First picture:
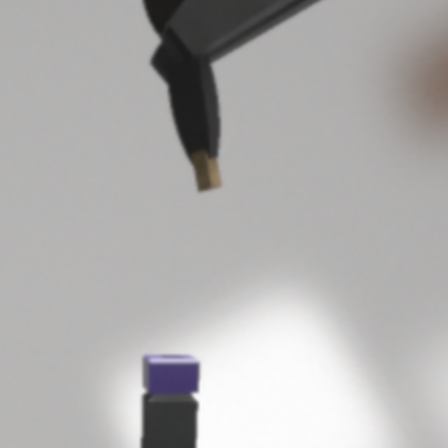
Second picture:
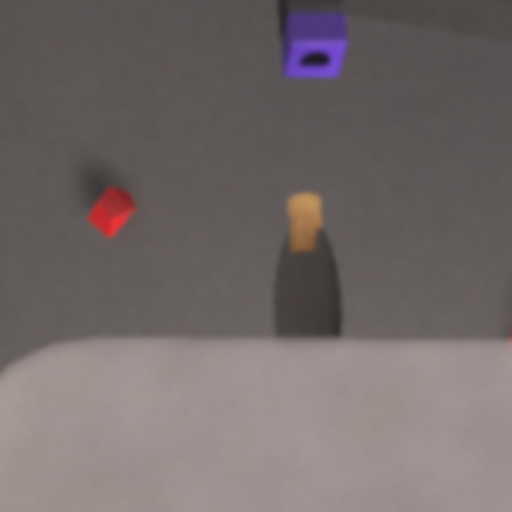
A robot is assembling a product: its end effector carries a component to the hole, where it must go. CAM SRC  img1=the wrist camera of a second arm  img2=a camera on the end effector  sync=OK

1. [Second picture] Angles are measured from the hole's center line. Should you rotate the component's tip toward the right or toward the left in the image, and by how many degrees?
Toward the left, 3°
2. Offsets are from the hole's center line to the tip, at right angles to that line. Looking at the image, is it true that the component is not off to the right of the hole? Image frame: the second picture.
Yes
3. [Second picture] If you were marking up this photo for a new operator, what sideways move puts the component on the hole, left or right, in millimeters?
Right, 3.2 mm
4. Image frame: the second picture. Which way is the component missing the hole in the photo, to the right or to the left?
It's missing it to the left.
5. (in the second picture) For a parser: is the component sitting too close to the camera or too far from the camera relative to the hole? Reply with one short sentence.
It is too close to the camera.
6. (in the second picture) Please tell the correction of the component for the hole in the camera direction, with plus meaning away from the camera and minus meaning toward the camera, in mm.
+7.3 mm
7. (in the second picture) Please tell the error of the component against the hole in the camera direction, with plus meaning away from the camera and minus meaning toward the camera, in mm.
-7.3 mm
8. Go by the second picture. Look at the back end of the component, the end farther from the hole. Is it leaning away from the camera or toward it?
Away
